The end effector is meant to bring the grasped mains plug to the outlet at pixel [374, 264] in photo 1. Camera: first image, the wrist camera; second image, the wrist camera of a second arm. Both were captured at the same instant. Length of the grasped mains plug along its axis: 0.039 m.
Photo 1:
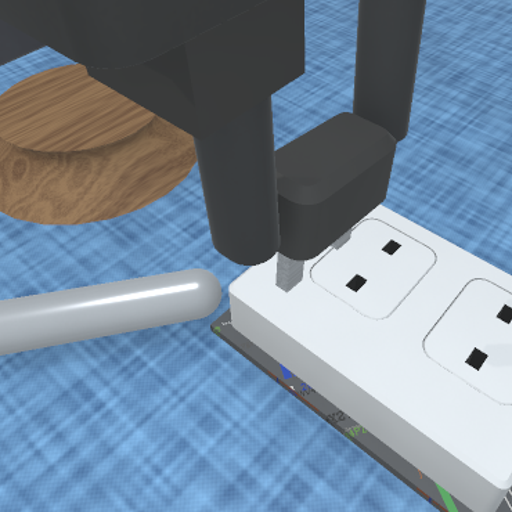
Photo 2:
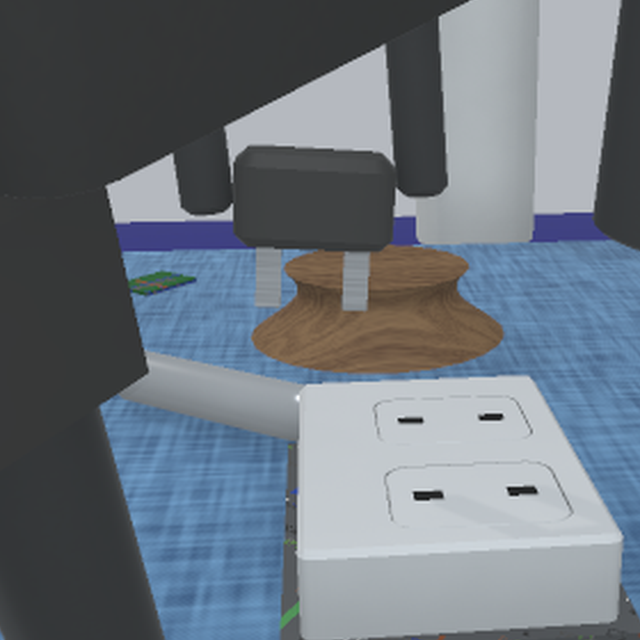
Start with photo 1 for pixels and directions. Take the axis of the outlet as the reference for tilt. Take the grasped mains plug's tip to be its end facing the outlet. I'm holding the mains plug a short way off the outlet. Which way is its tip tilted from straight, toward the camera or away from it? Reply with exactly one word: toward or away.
toward
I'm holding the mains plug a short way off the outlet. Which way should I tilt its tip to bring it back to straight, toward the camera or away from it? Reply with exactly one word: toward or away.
away
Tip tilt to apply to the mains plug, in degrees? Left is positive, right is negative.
-2°
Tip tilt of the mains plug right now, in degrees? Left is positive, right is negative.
+2°
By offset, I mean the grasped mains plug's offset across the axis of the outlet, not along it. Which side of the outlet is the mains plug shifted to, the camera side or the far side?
The camera side, 31.2 mm.
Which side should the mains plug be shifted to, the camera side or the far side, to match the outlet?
The far side, 31.2 mm.
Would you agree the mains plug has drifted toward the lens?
Yes
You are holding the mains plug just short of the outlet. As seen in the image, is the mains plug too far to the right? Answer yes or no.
No
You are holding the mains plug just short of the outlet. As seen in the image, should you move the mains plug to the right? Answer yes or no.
Yes
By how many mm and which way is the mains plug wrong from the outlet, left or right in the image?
18.7 mm left
